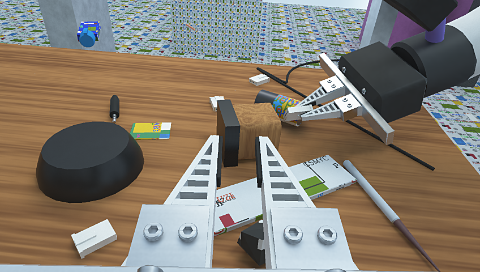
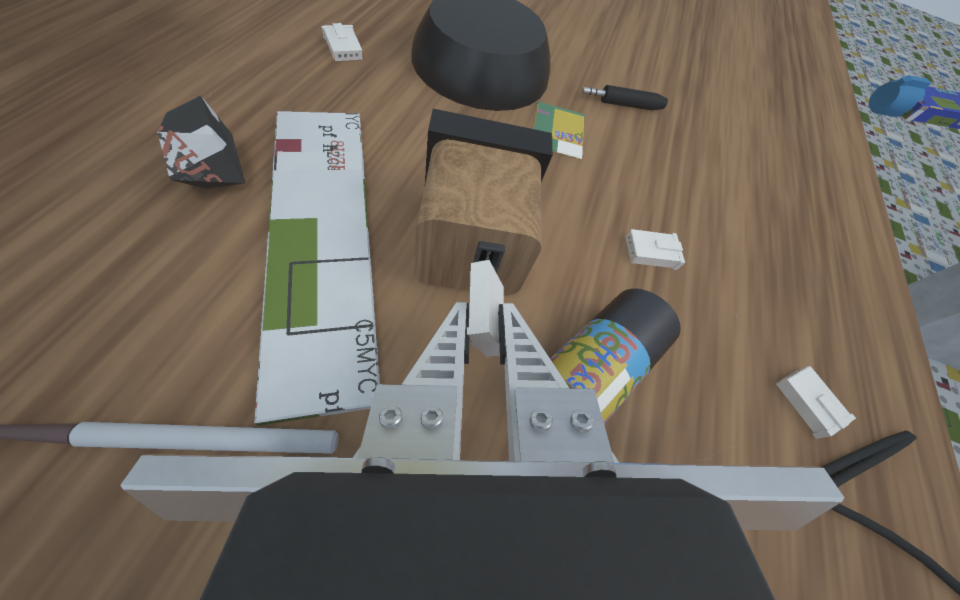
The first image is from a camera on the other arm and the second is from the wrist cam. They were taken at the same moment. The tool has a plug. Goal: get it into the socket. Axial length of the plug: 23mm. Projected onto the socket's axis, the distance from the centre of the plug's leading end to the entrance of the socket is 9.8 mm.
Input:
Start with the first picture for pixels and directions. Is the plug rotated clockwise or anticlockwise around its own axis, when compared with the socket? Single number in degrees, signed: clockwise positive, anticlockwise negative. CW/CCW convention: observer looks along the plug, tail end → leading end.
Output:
-28.3
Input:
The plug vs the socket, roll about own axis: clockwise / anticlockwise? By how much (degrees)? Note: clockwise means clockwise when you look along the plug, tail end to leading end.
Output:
anticlockwise, 28.3°
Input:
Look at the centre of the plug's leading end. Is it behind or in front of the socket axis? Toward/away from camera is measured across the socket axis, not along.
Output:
in front
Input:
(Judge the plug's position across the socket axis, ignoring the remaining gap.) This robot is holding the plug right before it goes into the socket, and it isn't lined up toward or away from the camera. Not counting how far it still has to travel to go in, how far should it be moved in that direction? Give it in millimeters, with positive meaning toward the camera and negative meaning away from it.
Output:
-5.4 mm
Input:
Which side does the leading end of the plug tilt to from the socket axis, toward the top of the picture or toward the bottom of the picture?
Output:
down
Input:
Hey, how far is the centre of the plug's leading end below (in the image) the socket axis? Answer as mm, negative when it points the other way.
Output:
-7.2
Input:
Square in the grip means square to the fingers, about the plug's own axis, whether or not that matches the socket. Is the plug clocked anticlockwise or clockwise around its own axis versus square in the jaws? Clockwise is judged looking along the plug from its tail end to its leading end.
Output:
anticlockwise
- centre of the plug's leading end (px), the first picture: [285, 114]
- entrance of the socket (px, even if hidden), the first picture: [274, 123]
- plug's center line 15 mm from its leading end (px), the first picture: [301, 112]
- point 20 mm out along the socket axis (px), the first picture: [294, 121]
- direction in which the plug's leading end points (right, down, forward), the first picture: [-0.97, 0.12, -0.23]
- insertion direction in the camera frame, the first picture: [-0.98, 0.07, -0.19]
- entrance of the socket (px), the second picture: [486, 264]
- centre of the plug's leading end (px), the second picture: [487, 274]
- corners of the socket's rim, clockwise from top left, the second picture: [481, 249], [500, 252], [490, 278], [474, 275]
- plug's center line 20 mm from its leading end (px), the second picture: [487, 335]
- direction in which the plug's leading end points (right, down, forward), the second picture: [0.01, -0.87, 0.49]
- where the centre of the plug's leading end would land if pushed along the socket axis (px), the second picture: [489, 248]
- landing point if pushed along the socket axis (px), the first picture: [275, 115]
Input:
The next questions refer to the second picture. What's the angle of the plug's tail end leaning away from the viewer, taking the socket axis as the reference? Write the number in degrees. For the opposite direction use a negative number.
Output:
-0.3
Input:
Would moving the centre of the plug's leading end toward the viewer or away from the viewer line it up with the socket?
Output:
away
